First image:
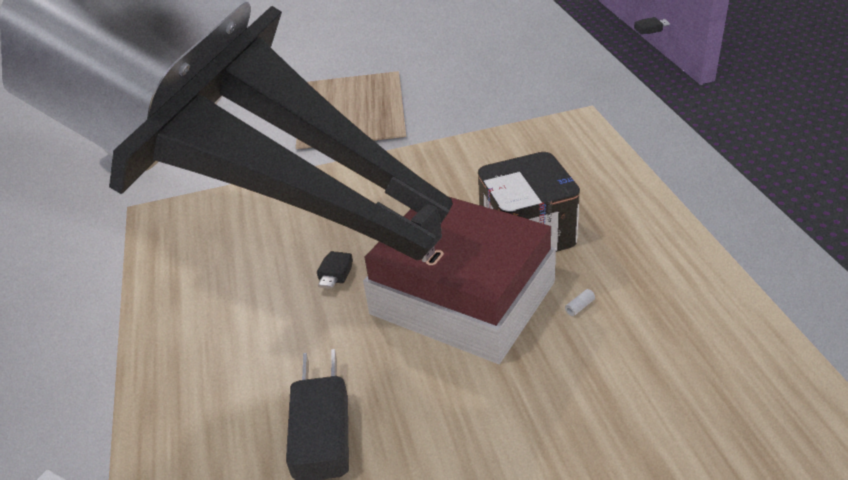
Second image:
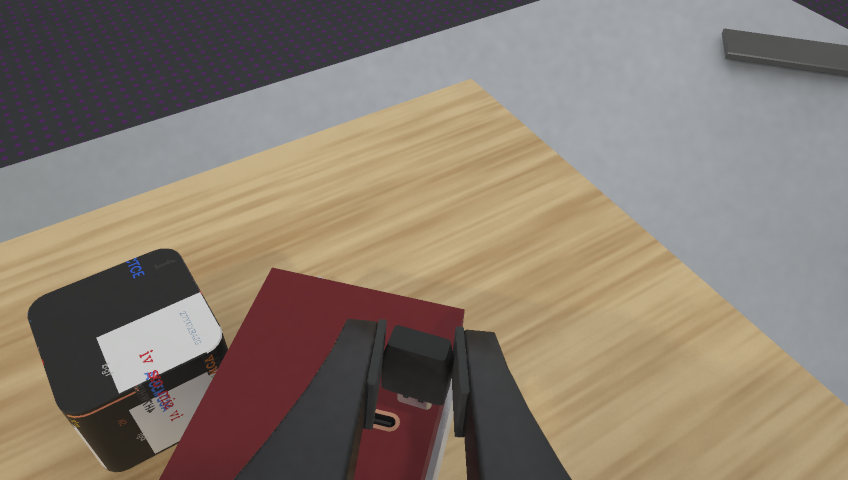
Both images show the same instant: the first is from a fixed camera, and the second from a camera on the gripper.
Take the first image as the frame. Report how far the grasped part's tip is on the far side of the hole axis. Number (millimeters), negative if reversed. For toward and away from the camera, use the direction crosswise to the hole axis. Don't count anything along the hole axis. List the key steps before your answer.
The first image: tip at [428, 256], hole at [434, 257]
The second image: tip at [414, 401], hole at [378, 419]
Let g be the gap along the axis, d the offset away from the first image's camera, and s the offset to the right in the first image
s ≈ -2.7 mm
In the first image it looks 0.8 mm out along the axis: 0.76 g + 0.65 d = 0.8
In the second image it looks 8.6 mm across the axis (right is positive): -0.96 d - 0.27 s = 8.6
Solving: g = 8.1 mm, d = -8.2 mm
Answer: -8.2

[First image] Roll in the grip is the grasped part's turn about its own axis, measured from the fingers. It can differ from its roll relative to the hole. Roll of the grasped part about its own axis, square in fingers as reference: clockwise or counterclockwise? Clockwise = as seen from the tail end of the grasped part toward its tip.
Clockwise

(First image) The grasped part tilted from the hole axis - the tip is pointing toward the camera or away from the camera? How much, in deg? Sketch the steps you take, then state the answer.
Tip at [428, 256]
20 mm back along its center line: [424, 221]
If it were straight, that would be at [424, 220]
The difference has a component of 0.8 px toward the camera
At about 1.45 px/mm, that's 0.8 / 1.45 = 0.6 mm
Its tail end leans asin(0.6 / 20) = 2° that way, so its tip points away from the camera
Answer: Away, 2°
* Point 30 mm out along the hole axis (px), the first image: [429, 205]
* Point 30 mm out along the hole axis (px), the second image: [375, 350]
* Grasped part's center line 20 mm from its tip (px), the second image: [418, 354]
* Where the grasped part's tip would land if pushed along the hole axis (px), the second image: [413, 418]
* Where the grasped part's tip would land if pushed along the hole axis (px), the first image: [430, 270]
